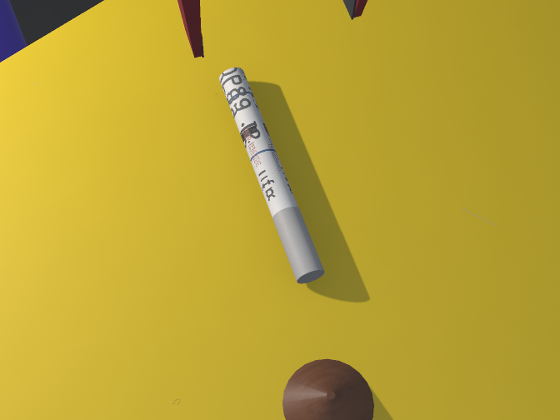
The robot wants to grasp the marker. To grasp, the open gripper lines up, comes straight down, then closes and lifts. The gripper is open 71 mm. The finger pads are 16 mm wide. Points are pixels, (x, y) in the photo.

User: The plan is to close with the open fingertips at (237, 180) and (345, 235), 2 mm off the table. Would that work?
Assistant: Yes.
